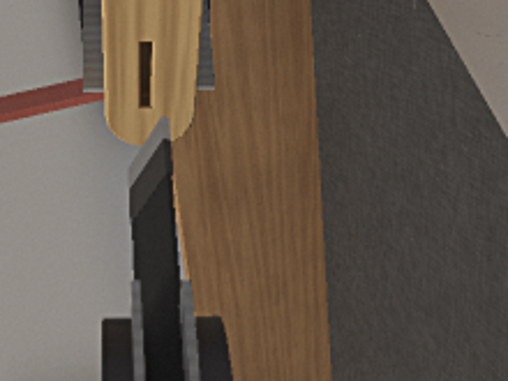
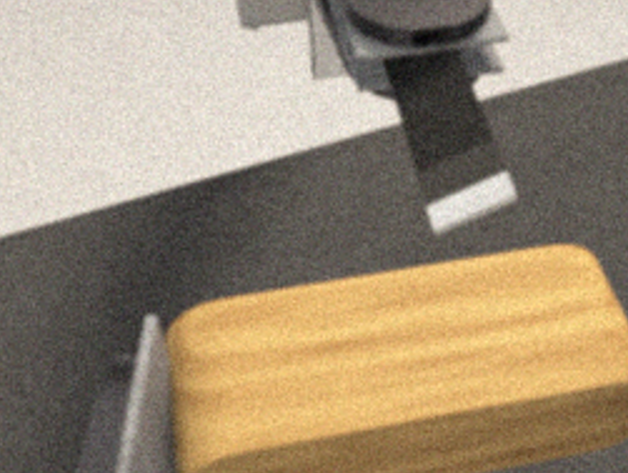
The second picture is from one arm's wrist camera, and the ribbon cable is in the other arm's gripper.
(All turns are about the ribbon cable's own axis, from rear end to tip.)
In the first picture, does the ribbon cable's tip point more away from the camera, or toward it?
away
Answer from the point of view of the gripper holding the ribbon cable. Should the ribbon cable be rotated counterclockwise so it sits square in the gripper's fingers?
yes
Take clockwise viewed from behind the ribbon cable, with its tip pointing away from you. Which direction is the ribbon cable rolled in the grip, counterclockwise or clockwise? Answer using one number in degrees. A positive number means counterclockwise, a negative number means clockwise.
-24
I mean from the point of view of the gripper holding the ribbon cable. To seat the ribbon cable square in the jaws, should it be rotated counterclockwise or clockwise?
counterclockwise
